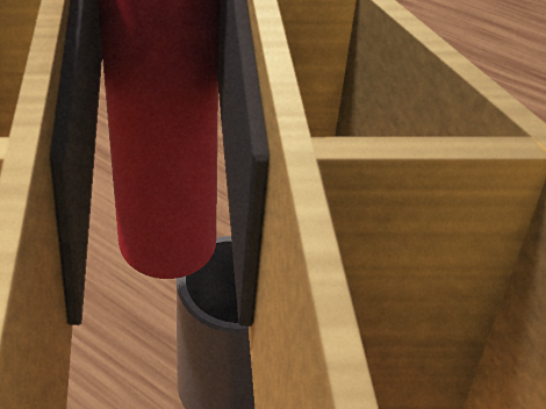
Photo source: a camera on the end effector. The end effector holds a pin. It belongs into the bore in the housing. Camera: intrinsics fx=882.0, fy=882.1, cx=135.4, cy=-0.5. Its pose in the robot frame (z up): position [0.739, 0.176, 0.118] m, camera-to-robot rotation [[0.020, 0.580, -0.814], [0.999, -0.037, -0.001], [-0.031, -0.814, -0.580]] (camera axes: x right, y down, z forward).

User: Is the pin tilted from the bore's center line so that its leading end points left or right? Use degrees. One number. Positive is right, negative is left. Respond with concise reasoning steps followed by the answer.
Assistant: Leading end at (167, 238)
30 mm back along its center line: (159, 32)
If it were straight, that would be at (163, 32)
The difference has a component of 4.3 px left
At about 10.43 px/mm, that's 4.3 / 10.43 = 0.4 mm
Its top leans asin(0.4 / 30) = 1° that way, so its leading end points right
Answer: 1
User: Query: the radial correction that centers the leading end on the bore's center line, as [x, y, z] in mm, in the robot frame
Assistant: [-3.7, 8.6, 0.0]
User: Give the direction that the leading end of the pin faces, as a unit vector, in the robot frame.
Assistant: [0.00, 0.01, -1.00]
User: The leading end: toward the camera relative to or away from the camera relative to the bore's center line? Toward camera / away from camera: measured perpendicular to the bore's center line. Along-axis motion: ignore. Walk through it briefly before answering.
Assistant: Leading end at (167, 238), bore at (234, 280)
Gap along the axis ≈ 13.2 mm
Pushed straight in, it lands at (168, 307)
Its miss has a component of 30.7 px toward the camera
Scale that way ≈ 6.76 px/mm
Offset = 30.7 / 6.76 = 4.5 mm
Answer: toward
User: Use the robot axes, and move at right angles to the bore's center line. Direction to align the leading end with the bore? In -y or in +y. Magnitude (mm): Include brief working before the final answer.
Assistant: Move right ≈ 8.2 mm, along [0.10, 1.00, 0.00]
Move away from the camera ≈ 4.5 mm, along [-1.00, 0.10, 0.00]
y: 8.2 × 1.0 + 4.5 × 0.1 = 8.6 mm
Answer: +y, 8.6 mm
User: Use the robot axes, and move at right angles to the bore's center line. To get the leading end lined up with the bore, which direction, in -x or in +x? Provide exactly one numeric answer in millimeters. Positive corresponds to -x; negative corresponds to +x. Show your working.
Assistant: Move right ≈ 8.2 mm, along [0.10, 1.00, 0.00]
Move away from the camera ≈ 4.5 mm, along [-1.00, 0.10, 0.00]
x: 8.2 × 0.1 + 4.5 × -1.0 = -3.7 mm
Answer: 3.7
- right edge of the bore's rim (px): (283, 282)
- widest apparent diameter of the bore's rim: 98 px
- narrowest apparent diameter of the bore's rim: 81 px
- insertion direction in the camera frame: [0.03, 0.81, 0.58]
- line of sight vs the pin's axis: 39 deg
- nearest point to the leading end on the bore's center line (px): (238, 210)
